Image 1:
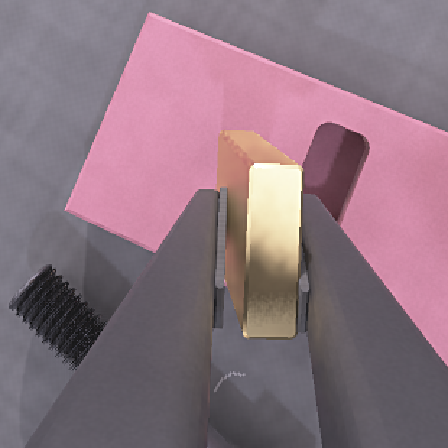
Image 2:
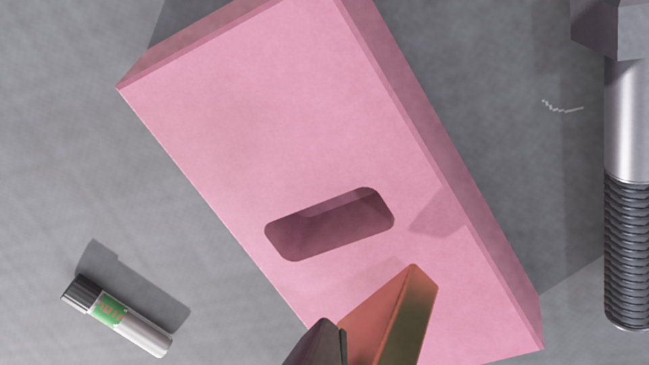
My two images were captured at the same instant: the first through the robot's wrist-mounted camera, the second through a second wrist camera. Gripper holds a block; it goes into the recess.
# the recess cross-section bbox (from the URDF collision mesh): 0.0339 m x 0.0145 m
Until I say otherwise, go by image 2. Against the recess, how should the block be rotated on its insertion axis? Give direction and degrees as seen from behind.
Clockwise 19.9°

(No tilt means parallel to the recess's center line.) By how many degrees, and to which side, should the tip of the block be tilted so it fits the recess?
8.9° to the left

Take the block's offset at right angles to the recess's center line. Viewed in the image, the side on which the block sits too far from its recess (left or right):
Right

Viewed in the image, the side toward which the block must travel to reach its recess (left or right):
Left

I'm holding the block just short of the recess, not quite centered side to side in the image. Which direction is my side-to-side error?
Rightward.

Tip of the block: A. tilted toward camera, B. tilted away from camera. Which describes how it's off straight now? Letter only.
B

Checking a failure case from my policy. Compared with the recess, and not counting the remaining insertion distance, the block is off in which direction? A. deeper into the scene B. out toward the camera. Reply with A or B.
A
